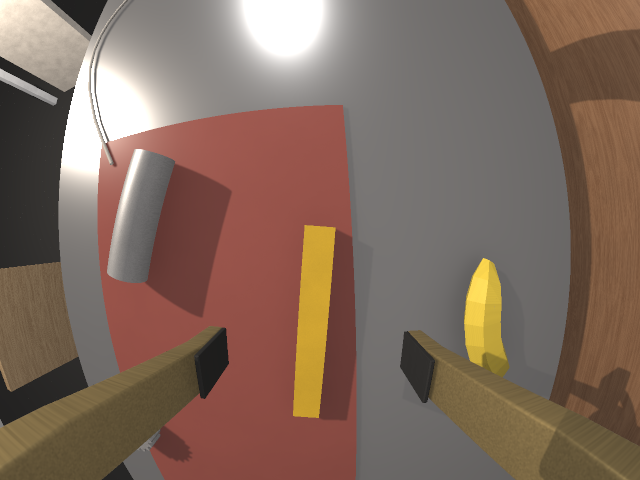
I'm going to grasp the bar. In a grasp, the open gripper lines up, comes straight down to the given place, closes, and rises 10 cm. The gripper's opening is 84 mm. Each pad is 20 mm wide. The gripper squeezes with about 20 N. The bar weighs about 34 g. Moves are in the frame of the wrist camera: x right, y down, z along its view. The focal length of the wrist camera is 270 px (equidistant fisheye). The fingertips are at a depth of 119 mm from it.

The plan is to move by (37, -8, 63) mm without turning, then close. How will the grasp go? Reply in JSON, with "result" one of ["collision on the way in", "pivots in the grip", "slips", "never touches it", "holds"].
{"result": "collision on the way in"}
